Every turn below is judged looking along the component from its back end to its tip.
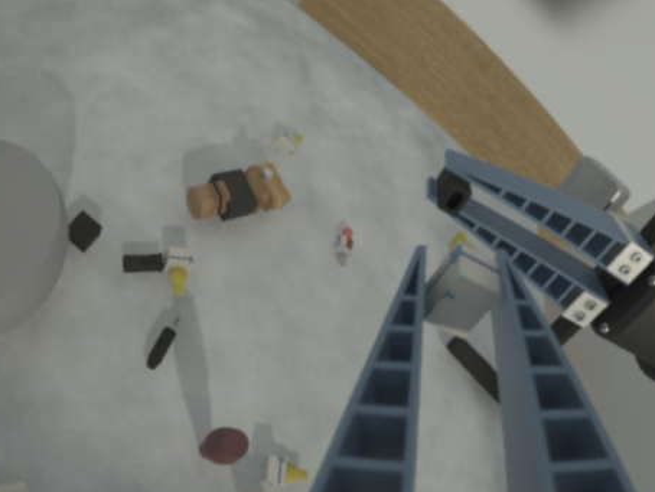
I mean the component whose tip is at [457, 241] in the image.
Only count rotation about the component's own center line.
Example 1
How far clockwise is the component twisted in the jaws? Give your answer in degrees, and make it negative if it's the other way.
29
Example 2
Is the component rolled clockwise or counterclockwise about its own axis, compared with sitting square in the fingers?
clockwise
